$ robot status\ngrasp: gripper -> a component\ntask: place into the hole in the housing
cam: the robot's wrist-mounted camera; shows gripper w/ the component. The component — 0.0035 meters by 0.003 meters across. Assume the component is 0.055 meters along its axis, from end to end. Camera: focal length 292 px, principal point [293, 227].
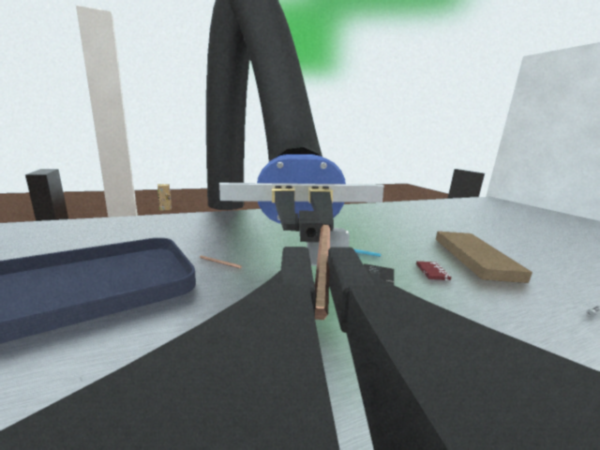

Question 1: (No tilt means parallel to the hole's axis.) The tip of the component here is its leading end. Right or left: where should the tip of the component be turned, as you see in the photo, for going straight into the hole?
left
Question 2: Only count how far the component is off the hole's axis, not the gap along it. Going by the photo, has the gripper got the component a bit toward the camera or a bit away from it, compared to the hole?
A bit toward the camera, 1 mm.
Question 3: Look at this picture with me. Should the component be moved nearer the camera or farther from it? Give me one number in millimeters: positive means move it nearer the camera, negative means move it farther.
-1 mm
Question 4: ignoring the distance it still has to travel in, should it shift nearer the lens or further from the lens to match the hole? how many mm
further from the lens, 1 mm
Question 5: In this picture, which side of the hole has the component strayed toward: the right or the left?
It has strayed toward the right.
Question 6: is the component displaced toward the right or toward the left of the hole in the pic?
toward the right
